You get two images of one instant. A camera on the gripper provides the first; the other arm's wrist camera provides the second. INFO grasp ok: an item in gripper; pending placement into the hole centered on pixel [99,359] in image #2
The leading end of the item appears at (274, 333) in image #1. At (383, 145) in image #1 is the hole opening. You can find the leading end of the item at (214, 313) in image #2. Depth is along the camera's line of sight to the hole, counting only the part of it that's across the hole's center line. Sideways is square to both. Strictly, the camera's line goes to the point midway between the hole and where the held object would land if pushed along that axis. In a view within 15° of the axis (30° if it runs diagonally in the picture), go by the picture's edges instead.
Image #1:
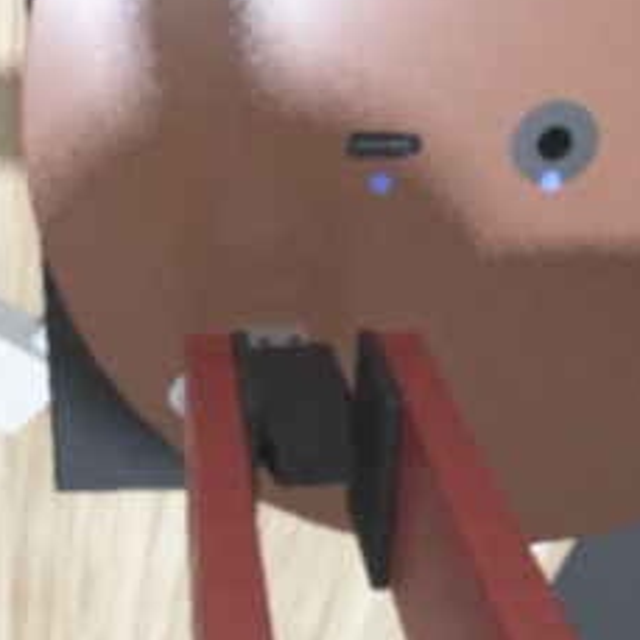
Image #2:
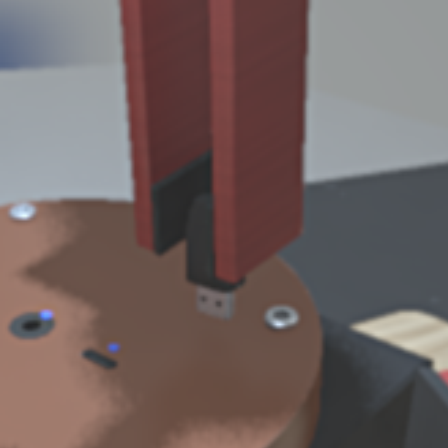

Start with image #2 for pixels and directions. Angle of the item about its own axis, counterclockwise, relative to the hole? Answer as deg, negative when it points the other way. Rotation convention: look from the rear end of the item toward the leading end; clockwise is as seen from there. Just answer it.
+1
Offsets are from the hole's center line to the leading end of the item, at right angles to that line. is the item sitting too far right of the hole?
yes
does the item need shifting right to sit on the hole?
no
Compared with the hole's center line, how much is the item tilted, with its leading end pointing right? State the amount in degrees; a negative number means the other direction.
-2
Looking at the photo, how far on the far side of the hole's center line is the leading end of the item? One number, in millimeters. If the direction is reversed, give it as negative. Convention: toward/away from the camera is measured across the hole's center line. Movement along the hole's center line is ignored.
+7.9
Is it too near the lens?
No
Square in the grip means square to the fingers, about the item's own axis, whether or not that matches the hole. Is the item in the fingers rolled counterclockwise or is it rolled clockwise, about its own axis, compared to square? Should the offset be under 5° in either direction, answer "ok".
ok
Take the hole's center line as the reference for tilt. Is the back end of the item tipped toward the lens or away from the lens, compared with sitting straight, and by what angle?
Away from the lens, 9°
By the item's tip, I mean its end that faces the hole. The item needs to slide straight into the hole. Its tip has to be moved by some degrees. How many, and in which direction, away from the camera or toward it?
9 degrees, away from the camera.
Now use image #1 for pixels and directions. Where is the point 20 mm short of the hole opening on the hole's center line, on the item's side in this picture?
(421, 200)
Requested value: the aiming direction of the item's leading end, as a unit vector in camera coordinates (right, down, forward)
[-0.08, -0.52, 0.85]
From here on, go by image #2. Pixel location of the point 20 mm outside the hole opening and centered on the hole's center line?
(90, 277)
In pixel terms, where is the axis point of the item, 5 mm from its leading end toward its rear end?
(215, 291)
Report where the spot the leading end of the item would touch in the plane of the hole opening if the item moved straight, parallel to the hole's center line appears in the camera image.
(215, 329)
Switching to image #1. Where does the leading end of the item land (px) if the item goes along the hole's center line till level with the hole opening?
(271, 319)
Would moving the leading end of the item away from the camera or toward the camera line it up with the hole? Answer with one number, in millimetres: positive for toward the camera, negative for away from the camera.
+15.4
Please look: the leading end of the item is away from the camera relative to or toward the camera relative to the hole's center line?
away
